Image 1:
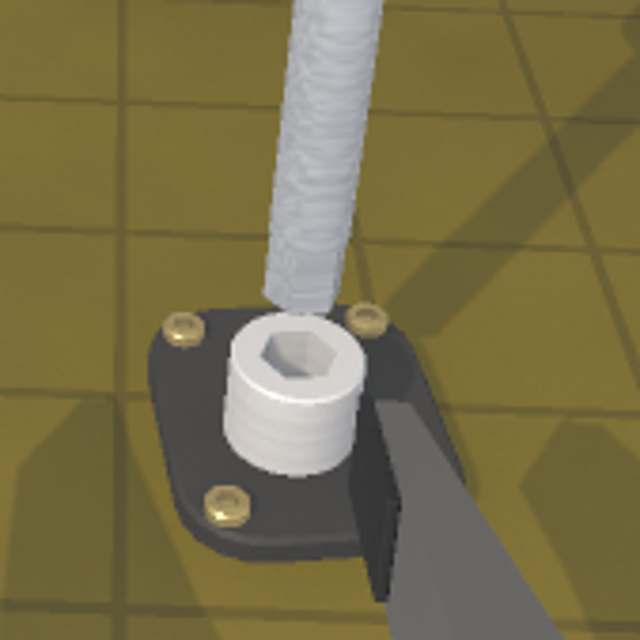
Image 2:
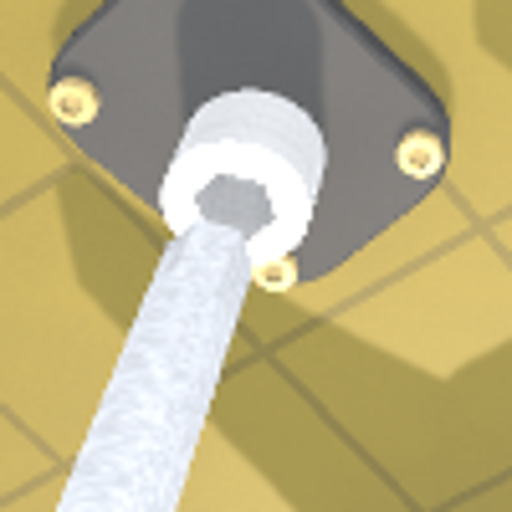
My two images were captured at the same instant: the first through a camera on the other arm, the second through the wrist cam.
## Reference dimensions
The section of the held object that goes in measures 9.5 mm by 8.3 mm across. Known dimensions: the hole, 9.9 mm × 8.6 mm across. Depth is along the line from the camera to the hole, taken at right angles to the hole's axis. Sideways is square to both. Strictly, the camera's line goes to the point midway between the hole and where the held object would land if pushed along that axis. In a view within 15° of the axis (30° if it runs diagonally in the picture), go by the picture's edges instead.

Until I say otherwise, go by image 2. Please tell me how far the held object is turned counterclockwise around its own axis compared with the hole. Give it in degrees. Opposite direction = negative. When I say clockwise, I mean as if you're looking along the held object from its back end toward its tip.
+2
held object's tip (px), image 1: (301, 296)
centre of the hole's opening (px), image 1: (298, 354)
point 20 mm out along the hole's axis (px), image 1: (315, 226)
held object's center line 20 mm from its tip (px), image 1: (318, 162)
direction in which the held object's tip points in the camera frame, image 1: [-0.04, 0.85, 0.52]
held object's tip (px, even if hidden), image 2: (212, 251)
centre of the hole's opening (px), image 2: (235, 206)
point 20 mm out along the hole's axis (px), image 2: (196, 312)
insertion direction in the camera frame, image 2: [-0.01, -0.48, 0.87]
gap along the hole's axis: 0.009 m
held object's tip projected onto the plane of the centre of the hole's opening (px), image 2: (229, 206)
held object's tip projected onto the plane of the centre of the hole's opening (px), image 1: (293, 352)
